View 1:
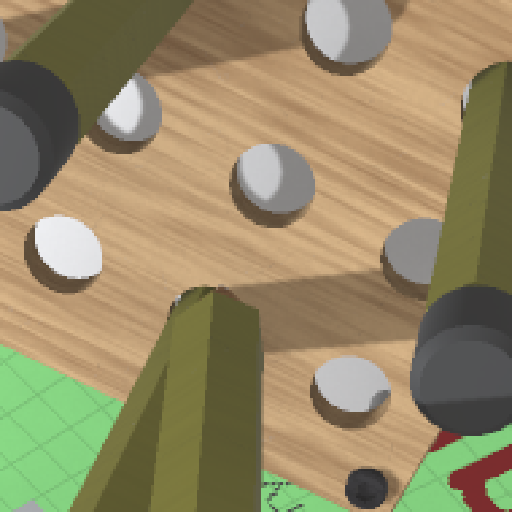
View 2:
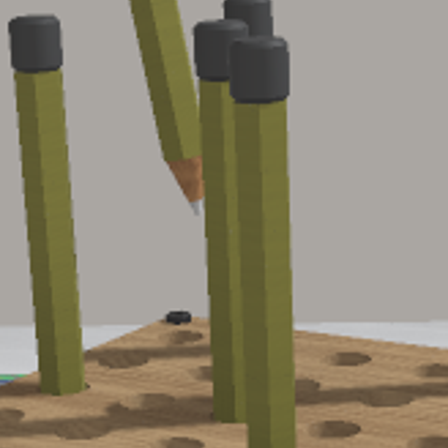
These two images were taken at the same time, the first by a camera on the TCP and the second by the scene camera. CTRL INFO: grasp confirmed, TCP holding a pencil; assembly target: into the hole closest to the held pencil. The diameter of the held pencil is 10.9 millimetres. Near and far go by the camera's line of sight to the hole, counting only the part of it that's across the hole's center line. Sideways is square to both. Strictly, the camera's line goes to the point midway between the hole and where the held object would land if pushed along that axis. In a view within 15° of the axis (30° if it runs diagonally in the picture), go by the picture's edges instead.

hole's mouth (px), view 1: (272, 186)
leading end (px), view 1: (222, 289)
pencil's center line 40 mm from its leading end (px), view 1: (211, 452)
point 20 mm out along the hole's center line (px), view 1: (246, 240)
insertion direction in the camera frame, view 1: [0.21, -0.54, 0.81]
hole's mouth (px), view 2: (206, 373)
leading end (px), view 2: (198, 214)
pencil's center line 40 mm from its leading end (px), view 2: (159, 31)
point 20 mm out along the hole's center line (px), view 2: (202, 287)
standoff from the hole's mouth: 36.4 mm
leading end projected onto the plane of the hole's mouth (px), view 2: (206, 373)
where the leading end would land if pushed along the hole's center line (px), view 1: (271, 183)
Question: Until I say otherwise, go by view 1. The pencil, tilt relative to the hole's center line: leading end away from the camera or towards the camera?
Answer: away
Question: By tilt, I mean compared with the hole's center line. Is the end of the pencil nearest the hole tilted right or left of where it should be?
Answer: left
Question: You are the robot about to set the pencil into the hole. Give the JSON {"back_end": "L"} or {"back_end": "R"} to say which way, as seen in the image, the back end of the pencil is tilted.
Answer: {"back_end": "R"}
